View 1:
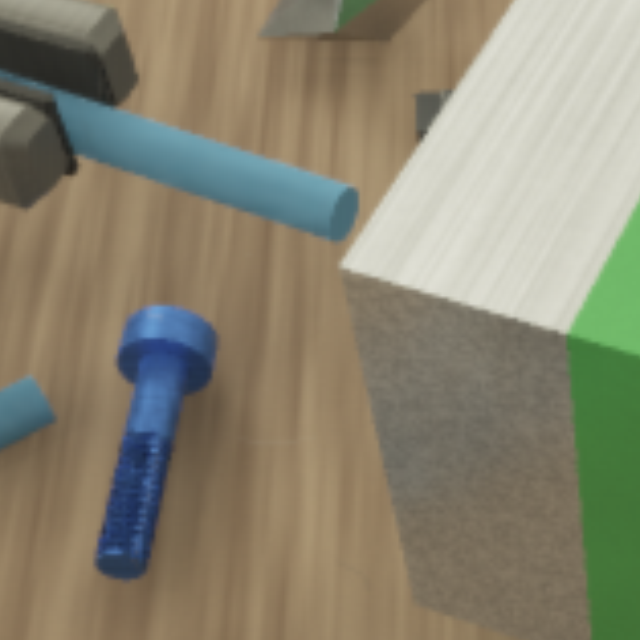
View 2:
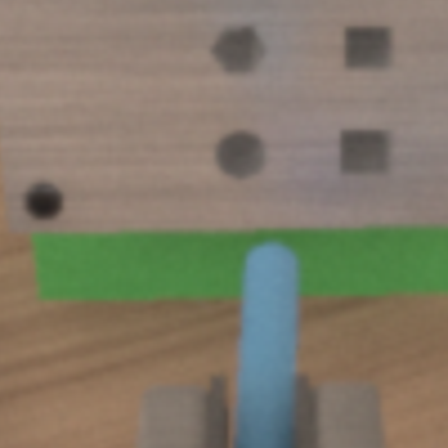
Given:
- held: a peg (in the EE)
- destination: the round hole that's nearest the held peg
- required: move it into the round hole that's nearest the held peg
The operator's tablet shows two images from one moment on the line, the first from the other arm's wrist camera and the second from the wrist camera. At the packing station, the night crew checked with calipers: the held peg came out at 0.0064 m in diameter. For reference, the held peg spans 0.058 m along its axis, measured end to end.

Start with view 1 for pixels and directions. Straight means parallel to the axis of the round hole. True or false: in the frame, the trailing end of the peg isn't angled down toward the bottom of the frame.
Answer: True
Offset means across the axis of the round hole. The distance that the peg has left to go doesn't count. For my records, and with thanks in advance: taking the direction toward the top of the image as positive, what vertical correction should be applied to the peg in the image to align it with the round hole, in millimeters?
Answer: +4 mm
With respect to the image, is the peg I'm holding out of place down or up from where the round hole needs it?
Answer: down
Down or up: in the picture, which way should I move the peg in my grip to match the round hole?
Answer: up
